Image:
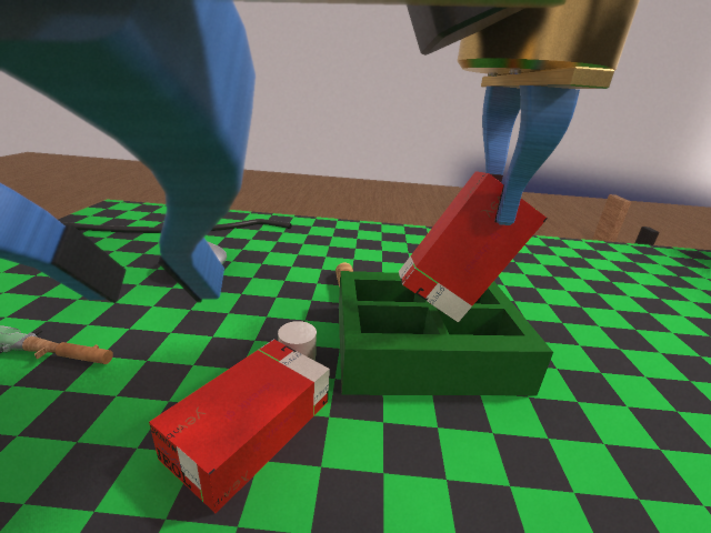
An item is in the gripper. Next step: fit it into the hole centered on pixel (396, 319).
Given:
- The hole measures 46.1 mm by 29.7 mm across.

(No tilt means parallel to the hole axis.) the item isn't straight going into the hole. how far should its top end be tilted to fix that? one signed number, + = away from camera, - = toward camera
-15°
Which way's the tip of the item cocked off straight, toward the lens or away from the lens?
Toward
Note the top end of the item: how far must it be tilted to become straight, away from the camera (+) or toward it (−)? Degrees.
-15°
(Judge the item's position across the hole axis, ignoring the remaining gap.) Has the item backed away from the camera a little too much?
Yes
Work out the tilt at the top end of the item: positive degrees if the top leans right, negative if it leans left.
+28°
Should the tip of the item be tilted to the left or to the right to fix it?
The tip should be tilted to the right.
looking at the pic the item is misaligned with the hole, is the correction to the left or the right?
to the left
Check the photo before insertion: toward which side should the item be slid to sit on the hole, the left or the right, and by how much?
The left, 15.7 mm
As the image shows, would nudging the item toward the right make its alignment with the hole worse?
Yes
